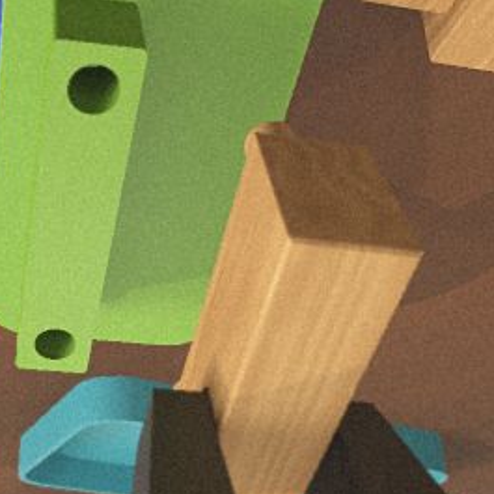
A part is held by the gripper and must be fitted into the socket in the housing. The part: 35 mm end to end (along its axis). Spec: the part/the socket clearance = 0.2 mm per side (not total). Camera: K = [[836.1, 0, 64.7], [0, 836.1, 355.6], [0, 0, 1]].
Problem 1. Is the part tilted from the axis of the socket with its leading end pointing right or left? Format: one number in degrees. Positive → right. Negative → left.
1
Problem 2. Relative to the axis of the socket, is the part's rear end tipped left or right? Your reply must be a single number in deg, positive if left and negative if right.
1
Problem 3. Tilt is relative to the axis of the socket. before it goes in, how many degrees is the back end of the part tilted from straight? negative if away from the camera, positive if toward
+2°
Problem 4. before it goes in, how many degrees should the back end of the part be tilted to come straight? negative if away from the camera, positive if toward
-2°
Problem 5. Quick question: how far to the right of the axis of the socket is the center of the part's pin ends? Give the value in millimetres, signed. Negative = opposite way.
21.0
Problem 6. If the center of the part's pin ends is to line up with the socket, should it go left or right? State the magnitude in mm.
Left, 21.0 mm
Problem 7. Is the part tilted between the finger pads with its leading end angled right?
Yes
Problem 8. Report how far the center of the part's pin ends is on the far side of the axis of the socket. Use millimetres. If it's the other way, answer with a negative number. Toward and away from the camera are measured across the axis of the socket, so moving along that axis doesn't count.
8.8
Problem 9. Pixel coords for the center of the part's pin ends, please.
(225, 279)
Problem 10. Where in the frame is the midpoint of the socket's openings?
(72, 233)
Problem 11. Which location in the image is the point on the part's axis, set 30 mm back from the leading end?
(257, 432)
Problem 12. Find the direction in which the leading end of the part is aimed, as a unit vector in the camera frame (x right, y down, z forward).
[0.02, -0.67, 0.74]
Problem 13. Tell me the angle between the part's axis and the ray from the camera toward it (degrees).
38°
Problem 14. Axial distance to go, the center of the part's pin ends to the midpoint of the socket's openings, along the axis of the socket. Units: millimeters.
5.0 mm
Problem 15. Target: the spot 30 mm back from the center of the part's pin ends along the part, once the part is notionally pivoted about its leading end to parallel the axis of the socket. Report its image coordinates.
(264, 436)
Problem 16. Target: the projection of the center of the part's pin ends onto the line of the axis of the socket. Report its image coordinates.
(72, 253)
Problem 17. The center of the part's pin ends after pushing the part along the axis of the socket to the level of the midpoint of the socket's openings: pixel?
(220, 259)
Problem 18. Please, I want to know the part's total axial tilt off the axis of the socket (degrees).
2°
